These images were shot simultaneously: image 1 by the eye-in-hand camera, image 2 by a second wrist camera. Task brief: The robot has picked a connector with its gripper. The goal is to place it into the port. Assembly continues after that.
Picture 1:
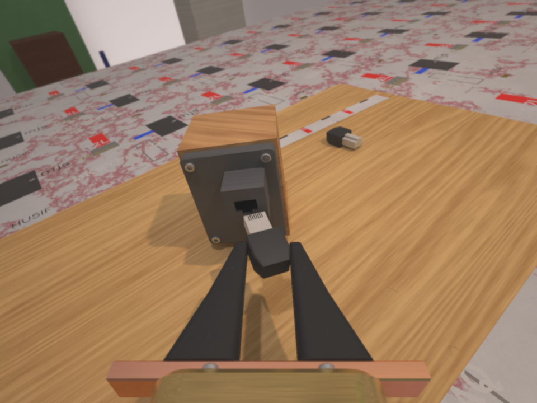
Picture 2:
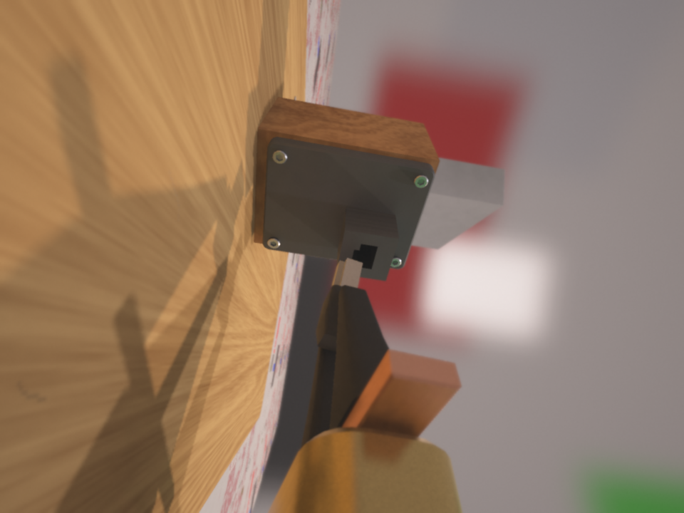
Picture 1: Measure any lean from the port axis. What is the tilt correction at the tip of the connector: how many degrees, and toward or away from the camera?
2° away from the camera
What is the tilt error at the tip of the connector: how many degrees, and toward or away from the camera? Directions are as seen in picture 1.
2° toward the camera
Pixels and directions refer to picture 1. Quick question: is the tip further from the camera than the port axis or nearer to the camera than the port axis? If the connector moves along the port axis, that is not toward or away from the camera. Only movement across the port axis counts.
Further
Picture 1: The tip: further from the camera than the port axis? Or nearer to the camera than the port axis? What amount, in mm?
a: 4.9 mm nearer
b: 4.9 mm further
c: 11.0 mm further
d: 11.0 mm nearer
b
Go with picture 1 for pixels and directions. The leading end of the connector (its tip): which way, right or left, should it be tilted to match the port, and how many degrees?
Right, 19°
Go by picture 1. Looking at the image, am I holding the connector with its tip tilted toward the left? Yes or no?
Yes
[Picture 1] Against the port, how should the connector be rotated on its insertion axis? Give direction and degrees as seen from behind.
Anticlockwise 8°
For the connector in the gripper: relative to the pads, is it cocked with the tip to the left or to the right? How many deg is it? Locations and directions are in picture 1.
Left, 19°
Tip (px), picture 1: (254, 218)
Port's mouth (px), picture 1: (246, 205)
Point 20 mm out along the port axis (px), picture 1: (243, 232)
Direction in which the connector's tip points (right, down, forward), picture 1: [-0.33, -0.65, 0.69]
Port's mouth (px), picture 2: (366, 256)
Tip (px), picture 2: (350, 267)
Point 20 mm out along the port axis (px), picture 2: (367, 289)
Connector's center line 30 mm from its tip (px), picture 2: (335, 333)
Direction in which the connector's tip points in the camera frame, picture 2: [0.20, -0.79, 0.58]
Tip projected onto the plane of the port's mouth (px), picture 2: (351, 261)
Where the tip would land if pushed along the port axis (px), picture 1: (254, 213)
